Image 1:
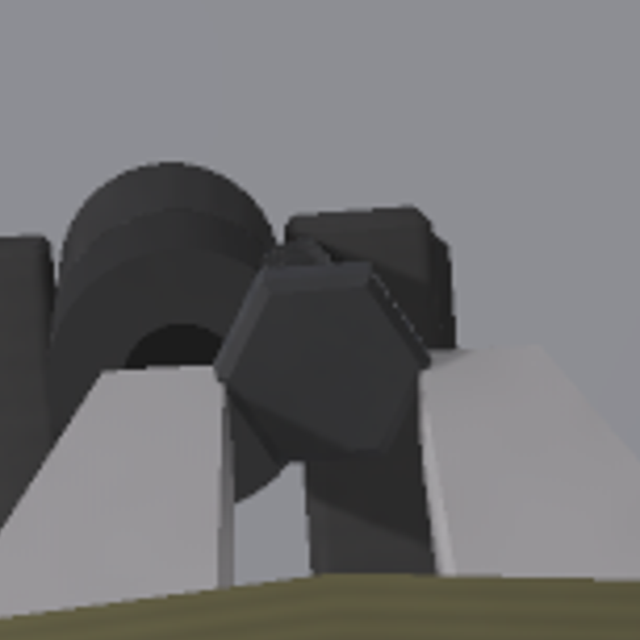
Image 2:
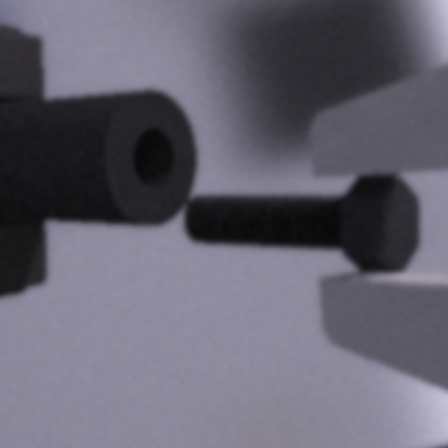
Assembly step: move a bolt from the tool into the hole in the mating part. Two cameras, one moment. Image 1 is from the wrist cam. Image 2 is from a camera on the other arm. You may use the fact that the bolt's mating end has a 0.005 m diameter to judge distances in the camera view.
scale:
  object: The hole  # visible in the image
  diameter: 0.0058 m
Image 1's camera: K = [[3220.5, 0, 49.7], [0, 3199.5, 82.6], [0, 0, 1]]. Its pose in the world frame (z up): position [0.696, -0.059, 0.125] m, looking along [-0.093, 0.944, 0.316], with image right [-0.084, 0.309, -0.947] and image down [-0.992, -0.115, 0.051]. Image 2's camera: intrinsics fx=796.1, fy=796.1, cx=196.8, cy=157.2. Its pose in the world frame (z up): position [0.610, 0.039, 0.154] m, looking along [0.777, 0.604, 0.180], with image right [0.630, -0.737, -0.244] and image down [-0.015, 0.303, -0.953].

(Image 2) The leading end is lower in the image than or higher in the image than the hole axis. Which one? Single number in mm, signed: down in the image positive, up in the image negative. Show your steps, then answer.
Leading end at [197, 219], hole at [154, 158]
Gap along the axis ≈ 1.6 mm
Pushed straight in, it lands at [185, 218]
Its miss has a component of 59.8 px down in the image
Scale that way ≈ 10.24 px/mm
Offset = 59.8 / 10.24 = 5.8 mm
Answer: 5.8
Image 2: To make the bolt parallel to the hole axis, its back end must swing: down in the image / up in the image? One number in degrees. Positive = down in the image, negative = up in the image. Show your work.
Leading end at [197, 219]
20 mm back along its center line: [385, 223]
If it were straight, that would be at [385, 227]
The difference has a component of 4.0 px up in the image
At about 12.1 px/mm, that's 4.0 / 12.1 = 0.3 mm
Its back end leans asin(0.3 / 20) = 1° that way, so its leading end points down in the image
Answer: 1
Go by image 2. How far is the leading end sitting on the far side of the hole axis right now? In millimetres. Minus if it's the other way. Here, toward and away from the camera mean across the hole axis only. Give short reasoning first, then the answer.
Leading end at [197, 219], hole at [154, 158]
Gap along the axis ≈ 1.6 mm
Pushed straight in, it lands at [185, 218]
Its miss has a component of 32.0 px away from the camera
Scale that way ≈ 6.72 px/mm
Offset = 32.0 / 6.72 = 4.8 mm
Answer: 4.8
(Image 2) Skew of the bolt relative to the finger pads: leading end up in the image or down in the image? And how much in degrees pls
Up, 2 degrees
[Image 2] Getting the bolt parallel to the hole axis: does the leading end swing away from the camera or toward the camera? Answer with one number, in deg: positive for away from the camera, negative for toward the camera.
0
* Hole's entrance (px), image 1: [182, 382]
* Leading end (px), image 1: [302, 288]
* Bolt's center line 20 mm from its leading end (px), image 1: [322, 364]
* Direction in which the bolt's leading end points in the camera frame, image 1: [0.04, -0.10, 0.99]
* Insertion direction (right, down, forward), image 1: [0.02, -0.10, 1.00]
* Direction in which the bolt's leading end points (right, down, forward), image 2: [-0.78, 0.03, 0.63]
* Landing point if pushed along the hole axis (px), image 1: [300, 282]
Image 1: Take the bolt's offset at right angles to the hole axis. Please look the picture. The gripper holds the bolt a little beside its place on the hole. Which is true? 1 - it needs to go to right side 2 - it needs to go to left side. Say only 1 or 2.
2
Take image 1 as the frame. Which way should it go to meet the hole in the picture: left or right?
Left
